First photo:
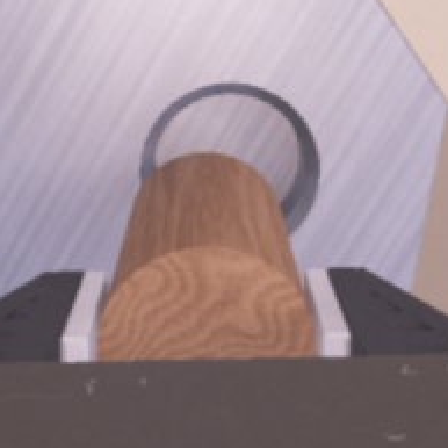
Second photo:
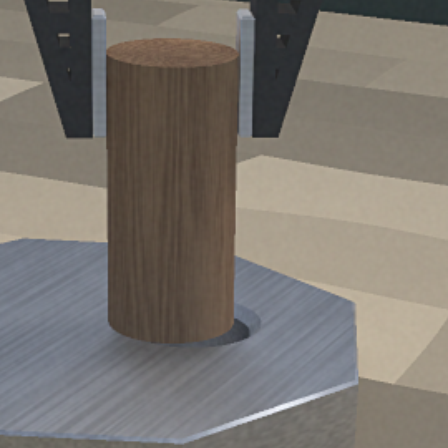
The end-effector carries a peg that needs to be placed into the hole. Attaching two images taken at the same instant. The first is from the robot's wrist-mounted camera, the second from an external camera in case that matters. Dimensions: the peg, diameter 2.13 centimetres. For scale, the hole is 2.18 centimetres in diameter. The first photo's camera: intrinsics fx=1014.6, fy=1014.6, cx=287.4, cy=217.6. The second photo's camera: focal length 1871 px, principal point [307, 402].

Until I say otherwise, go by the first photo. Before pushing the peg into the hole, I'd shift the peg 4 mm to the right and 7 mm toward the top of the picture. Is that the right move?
Yes. It's already straight, so go ahead.
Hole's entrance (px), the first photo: [230, 172]
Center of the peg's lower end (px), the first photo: [206, 226]
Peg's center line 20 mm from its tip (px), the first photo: [206, 270]
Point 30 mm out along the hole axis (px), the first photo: [241, 231]
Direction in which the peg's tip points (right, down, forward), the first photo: [-0.08, -0.26, 0.96]
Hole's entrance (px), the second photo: [188, 320]
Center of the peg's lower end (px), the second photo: [171, 320]
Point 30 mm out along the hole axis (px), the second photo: [192, 154]
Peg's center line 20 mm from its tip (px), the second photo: [171, 208]
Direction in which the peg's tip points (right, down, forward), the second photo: [-0.03, 0.92, 0.39]
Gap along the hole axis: 3 mm
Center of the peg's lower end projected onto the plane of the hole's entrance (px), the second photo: [170, 335]
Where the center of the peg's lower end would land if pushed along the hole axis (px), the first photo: [205, 221]
